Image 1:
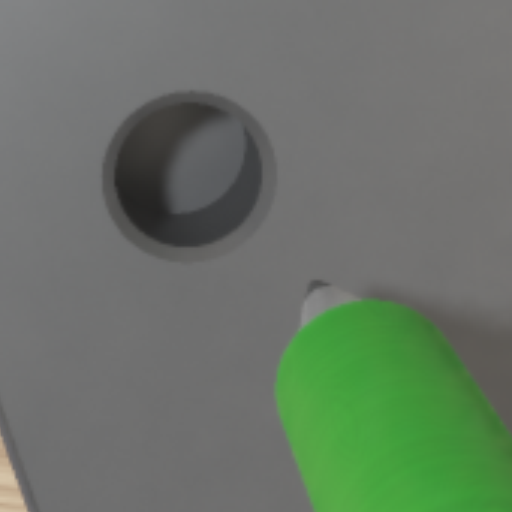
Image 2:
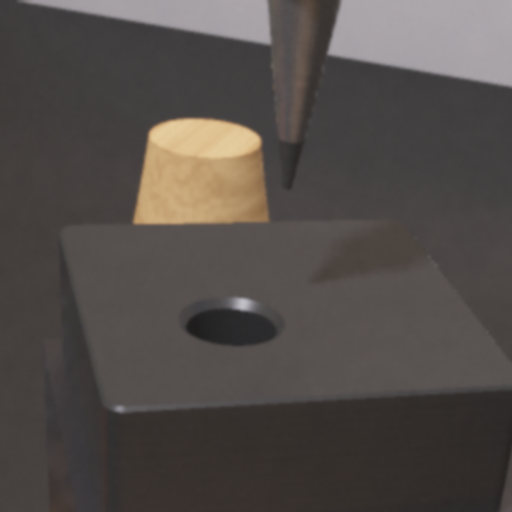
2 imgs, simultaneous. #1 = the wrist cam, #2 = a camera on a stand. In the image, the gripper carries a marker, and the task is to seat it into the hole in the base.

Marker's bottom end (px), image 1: [316, 287]
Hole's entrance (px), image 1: [189, 177]
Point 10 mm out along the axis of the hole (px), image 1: [194, 191]
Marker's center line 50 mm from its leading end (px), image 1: [377, 408]
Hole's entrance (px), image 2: [231, 321]
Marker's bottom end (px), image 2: [287, 188]
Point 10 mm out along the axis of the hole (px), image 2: [234, 277]
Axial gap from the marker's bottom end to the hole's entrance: 25.3 mm
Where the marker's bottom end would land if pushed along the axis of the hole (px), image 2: [279, 298]
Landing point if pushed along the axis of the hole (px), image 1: [291, 244]
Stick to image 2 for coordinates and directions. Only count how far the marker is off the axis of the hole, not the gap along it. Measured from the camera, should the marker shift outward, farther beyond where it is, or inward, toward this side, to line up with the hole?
Inward
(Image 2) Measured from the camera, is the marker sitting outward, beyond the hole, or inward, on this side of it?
Outward
